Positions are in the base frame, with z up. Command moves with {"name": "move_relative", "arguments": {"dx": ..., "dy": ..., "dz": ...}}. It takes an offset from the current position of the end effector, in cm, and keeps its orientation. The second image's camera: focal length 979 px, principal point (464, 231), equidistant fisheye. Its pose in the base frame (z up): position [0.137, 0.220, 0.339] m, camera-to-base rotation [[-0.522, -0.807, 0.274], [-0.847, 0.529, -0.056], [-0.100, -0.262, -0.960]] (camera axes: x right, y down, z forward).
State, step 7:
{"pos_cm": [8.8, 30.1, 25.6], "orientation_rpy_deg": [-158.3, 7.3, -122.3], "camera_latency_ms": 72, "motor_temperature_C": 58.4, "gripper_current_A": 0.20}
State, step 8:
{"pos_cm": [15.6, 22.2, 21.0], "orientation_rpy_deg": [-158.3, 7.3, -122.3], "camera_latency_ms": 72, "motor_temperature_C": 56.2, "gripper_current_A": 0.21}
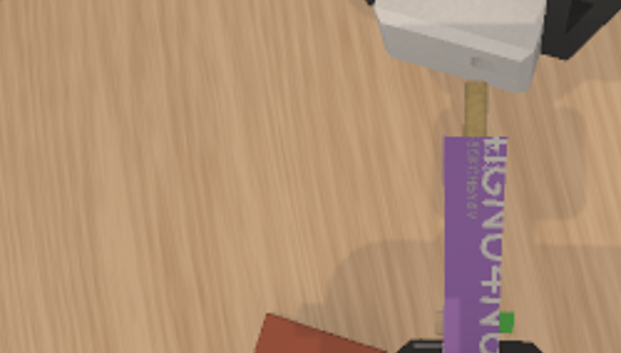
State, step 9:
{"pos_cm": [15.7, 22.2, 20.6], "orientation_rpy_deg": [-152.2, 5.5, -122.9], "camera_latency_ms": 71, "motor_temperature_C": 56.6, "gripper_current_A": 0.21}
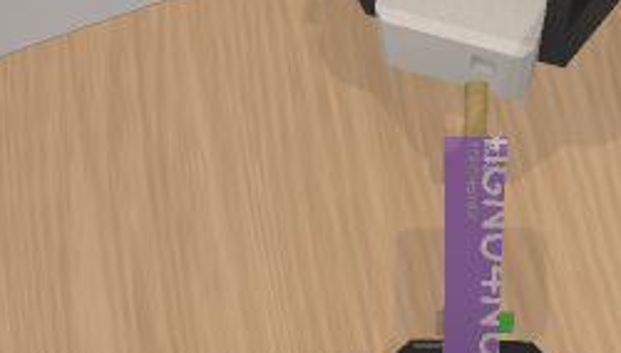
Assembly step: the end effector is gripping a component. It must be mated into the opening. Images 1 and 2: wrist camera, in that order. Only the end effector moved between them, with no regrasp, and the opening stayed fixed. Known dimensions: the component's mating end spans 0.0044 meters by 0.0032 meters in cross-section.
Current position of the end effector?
[15.7, 22.2, 20.6]
